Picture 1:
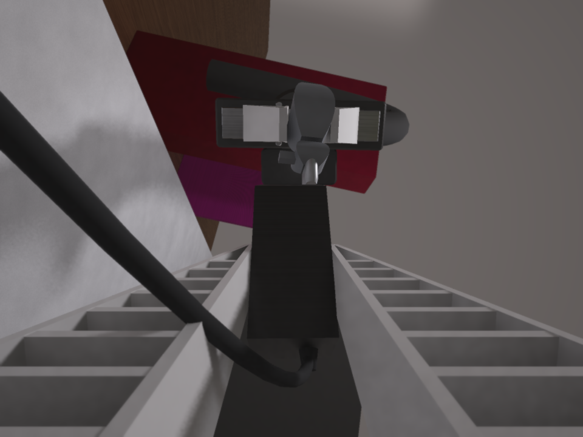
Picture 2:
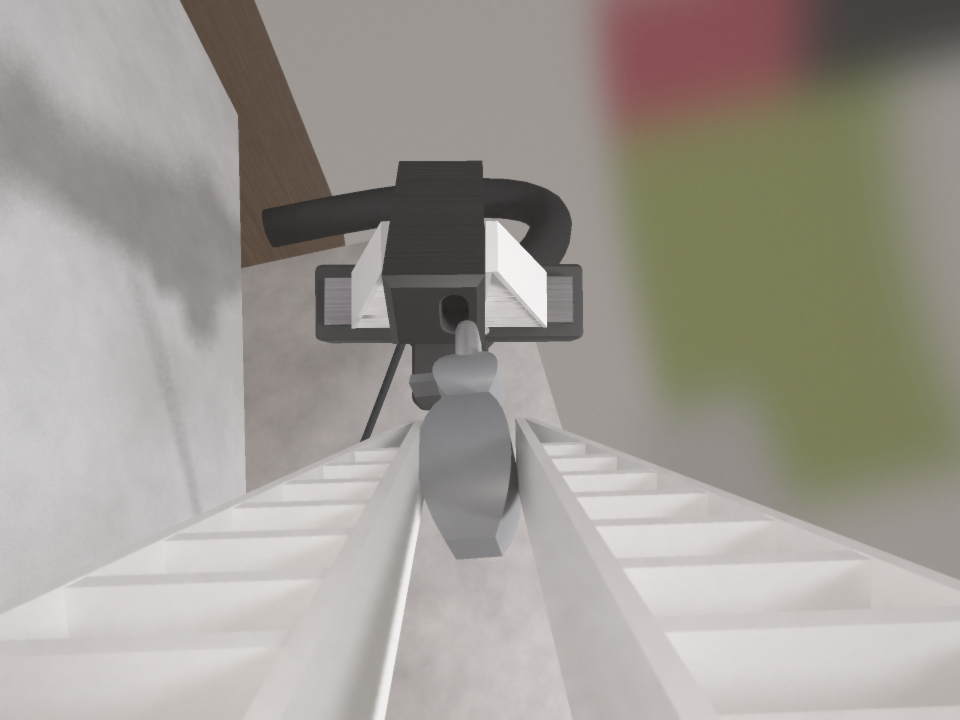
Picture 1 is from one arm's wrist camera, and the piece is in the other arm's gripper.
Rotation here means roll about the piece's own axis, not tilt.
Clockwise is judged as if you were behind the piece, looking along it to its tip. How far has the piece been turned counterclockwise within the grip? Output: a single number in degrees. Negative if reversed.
8
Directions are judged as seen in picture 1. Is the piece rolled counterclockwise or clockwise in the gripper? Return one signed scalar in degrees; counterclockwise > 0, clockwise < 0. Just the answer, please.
-8
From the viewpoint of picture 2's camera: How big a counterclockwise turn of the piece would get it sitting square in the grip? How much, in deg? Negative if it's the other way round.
-8
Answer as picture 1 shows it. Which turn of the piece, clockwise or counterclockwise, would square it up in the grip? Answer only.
Counterclockwise
